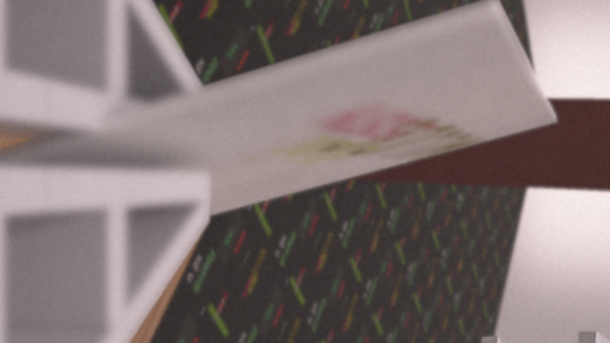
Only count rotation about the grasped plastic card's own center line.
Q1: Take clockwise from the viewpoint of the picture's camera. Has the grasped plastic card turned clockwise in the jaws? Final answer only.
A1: No
